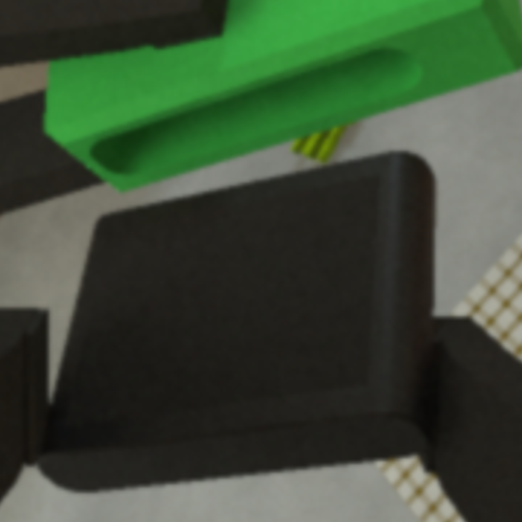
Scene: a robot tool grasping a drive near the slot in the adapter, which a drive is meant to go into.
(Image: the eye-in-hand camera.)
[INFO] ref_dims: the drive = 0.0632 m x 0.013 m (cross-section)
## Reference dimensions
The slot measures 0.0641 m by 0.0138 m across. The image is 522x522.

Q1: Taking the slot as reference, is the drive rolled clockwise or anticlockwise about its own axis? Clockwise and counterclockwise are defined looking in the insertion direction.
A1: Clockwise
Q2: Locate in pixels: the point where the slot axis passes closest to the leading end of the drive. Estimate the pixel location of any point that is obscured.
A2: (251, 197)
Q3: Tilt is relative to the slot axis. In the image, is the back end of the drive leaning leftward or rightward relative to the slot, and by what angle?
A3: Leftward, 8°
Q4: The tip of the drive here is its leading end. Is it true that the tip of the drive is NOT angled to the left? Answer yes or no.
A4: yes
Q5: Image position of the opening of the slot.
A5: (248, 116)
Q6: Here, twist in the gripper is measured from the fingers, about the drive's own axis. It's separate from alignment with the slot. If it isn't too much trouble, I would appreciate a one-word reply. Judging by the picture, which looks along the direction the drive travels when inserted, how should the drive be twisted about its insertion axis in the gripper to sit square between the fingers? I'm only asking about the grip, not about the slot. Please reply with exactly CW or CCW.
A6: CW
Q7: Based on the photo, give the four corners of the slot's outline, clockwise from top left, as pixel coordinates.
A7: (77, 146), (401, 40), (430, 83), (118, 180)
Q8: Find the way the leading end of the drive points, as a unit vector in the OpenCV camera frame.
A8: [0.12, -0.76, 0.64]
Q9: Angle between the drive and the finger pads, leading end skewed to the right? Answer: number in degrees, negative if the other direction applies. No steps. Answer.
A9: 6
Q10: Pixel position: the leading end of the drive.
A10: (257, 204)
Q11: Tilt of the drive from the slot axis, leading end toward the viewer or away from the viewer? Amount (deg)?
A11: 10° away
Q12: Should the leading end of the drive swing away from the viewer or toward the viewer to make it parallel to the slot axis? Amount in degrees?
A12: 10° toward
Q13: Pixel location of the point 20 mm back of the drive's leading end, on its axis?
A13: (244, 298)
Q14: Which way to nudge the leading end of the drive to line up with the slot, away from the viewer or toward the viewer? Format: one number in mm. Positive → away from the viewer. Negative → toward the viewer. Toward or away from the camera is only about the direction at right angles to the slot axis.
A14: -2.6
